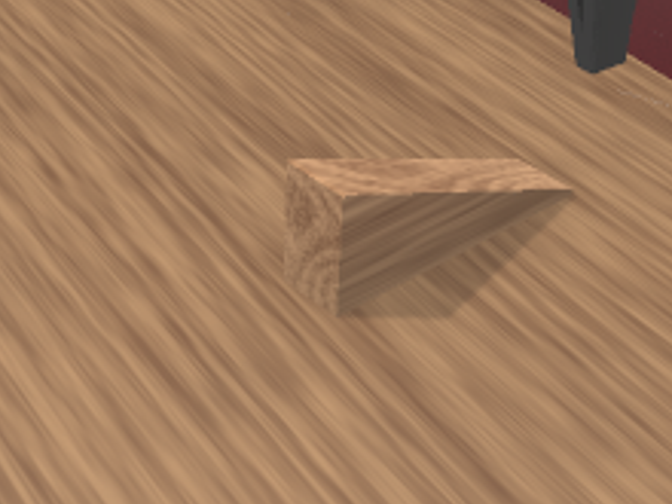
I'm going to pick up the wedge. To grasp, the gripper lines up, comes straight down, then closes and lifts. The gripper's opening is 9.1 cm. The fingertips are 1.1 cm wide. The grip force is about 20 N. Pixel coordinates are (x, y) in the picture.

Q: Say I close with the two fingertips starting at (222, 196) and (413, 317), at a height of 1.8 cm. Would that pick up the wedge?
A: Yes.
